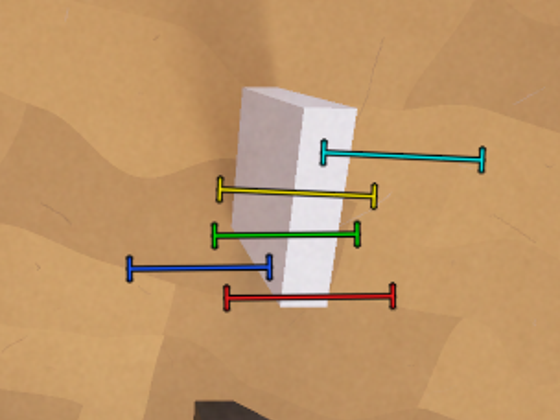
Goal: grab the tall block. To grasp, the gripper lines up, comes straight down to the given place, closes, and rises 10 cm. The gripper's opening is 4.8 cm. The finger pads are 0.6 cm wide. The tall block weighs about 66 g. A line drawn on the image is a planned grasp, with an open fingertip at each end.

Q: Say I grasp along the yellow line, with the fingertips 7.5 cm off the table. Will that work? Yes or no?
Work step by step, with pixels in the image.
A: Open fingertips: [219, 189] and [374, 196]
Way in: clear.
The fingers overlap it by 1.9 cm from their tips.
Width at the pads: 1.4 cm
Once gripped, the pads press on it head-on.
Weight: about 66 g
Center of mass: [278, 182], 0.2 cm horizontally from the middle of where it's gripped
The pads can hold that.
Answer: Yes
